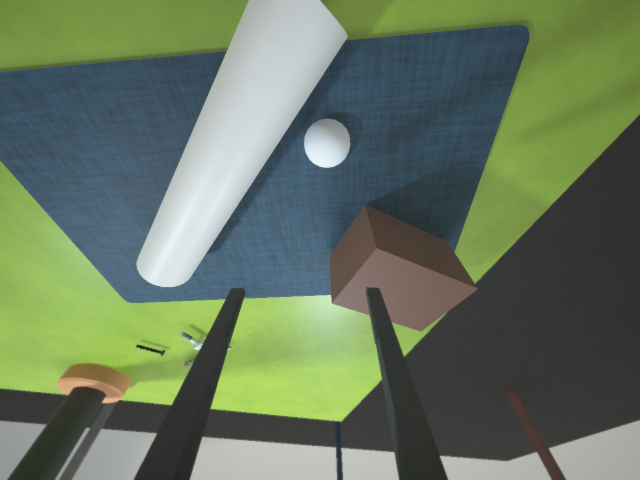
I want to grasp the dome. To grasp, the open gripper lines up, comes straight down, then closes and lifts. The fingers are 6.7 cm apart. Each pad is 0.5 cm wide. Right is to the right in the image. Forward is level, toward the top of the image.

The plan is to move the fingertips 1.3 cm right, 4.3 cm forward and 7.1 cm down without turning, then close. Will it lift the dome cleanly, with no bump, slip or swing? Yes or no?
No

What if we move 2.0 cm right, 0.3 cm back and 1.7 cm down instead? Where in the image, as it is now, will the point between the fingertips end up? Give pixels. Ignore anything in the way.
(339, 271)

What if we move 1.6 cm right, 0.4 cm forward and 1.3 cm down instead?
(333, 268)

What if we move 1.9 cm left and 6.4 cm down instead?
(284, 223)

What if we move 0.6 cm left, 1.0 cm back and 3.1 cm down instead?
(299, 264)
